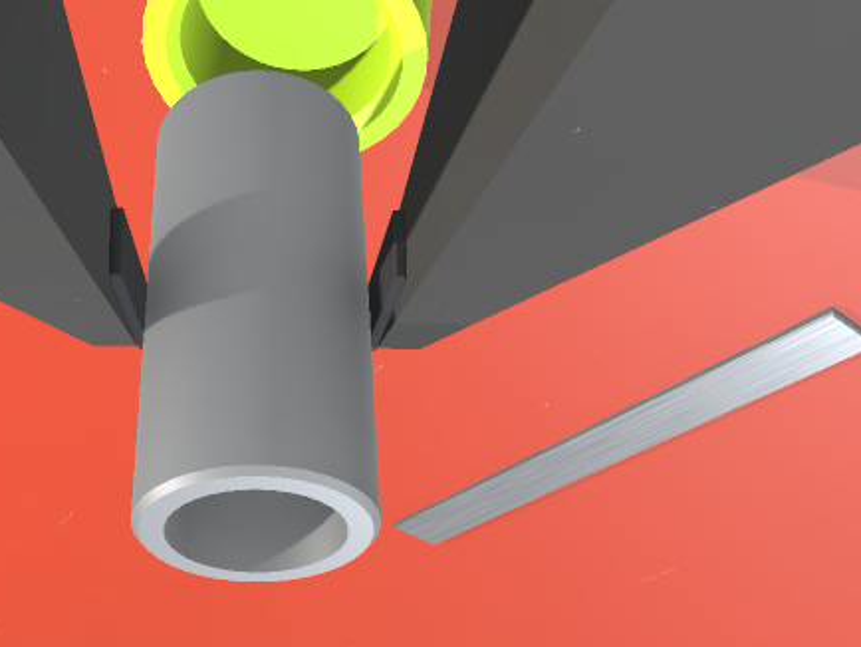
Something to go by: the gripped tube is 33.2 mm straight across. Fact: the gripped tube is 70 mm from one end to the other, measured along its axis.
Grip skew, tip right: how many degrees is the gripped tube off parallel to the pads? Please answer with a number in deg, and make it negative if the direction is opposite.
0.0

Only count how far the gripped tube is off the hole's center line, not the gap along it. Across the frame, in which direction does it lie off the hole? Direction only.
left

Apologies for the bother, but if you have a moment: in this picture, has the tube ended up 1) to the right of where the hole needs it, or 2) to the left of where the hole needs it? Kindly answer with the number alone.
2

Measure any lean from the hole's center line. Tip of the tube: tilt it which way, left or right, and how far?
6.9° to the right

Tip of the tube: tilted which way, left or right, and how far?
6.9° to the left

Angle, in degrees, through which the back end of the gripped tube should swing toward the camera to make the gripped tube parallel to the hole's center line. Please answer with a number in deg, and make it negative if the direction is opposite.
-1.1

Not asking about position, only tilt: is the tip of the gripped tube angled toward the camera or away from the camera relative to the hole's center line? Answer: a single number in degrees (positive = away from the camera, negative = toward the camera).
1.1

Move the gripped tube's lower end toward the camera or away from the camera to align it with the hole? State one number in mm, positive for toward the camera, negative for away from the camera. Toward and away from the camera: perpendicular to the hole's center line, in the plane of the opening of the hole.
7.4

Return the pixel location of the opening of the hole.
[283, 58]

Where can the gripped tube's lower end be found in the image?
[258, 152]

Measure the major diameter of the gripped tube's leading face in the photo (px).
202 px

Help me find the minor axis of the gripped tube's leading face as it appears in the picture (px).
151 px

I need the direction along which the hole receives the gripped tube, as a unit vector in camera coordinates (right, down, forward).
[0.12, -0.86, 0.49]

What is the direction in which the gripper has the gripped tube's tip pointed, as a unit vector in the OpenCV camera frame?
[0.00, -0.87, 0.49]

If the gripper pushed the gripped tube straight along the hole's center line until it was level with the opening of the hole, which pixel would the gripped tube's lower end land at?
[269, 91]

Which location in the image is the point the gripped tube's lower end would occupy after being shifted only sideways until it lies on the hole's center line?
[273, 120]

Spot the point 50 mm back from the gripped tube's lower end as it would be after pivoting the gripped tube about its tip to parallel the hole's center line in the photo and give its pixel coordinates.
[214, 407]
